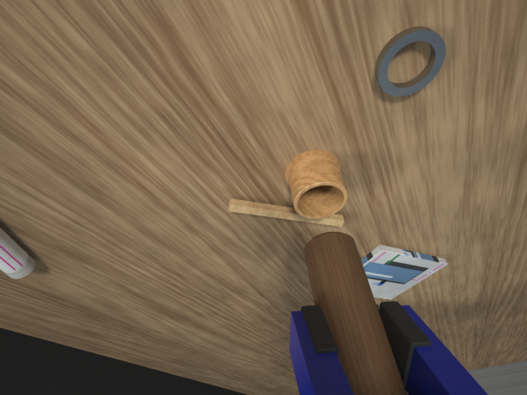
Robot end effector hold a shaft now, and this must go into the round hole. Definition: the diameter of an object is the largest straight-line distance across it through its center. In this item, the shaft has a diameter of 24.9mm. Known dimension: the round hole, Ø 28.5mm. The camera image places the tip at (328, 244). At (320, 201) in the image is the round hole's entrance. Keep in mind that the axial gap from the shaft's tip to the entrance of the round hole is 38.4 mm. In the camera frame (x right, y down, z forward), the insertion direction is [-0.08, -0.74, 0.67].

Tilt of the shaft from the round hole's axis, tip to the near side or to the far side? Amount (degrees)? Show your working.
Tip at (328, 244)
50 mm back along its center line: (357, 354)
If it were straight, that would be at (357, 354)
The difference has a component of 0.0 px to the near side
At about 0.7 px/mm, that's 0.0 / 0.7 = 0.0 mm
Its back end leans asin(0.0 / 50) = 0° that way
=> 0°

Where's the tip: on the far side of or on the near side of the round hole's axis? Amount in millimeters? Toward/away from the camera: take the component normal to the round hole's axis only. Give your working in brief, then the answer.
Tip at (328, 244), round hole at (320, 201)
Gap along the axis ≈ 38.4 mm
Pushed straight in, it lands at (313, 188)
Its miss has a component of 14.4 px to the near side
Scale that way ≈ 1.11 px/mm
Offset = 14.4 / 1.11 = 13.0 mm
=> 13.0 mm to the near side

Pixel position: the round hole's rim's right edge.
(344, 195)

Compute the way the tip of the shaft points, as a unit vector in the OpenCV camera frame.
[-0.08, -0.74, 0.67]
